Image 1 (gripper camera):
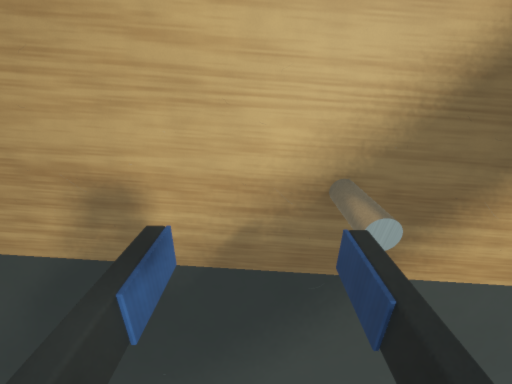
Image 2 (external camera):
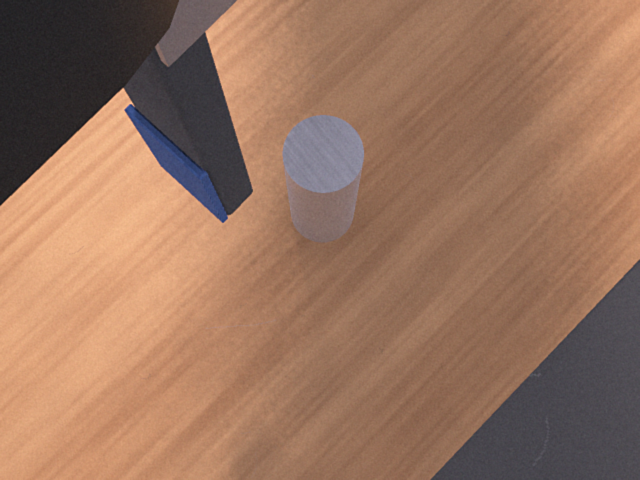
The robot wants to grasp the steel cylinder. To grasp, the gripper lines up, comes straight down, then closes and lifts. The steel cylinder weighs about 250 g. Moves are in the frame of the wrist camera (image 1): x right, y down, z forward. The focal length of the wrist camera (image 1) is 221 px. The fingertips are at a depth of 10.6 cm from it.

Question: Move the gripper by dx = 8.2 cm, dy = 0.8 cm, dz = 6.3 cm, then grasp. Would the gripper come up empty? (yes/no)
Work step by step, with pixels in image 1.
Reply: Open fingertips: [312, 236] and [416, 238]
Their height above the table: 4.5 cm
Way in: clear.
The fingers overlap it by 2.7 cm from their tips.
They only catch its edge, so the first finger pushes it aside.
Answer: yes

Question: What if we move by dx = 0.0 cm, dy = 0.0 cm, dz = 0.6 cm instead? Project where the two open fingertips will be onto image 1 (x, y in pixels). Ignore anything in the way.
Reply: [178, 242] and [334, 245]

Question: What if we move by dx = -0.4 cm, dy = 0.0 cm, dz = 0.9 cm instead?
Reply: [173, 241] and [325, 244]

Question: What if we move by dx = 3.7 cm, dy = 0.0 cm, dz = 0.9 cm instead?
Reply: [252, 241] and [404, 244]

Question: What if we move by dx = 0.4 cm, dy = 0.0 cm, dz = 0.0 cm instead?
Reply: [182, 245] and [347, 249]

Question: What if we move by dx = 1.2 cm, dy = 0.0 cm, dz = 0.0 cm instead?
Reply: [198, 245] and [363, 249]

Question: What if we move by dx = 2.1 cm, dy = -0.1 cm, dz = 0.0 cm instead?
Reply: [217, 243] and [382, 247]

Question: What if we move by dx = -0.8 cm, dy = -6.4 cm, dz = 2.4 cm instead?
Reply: [176, 126] and [310, 129]

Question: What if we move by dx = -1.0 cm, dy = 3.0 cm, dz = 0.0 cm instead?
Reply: [154, 307] and [318, 311]
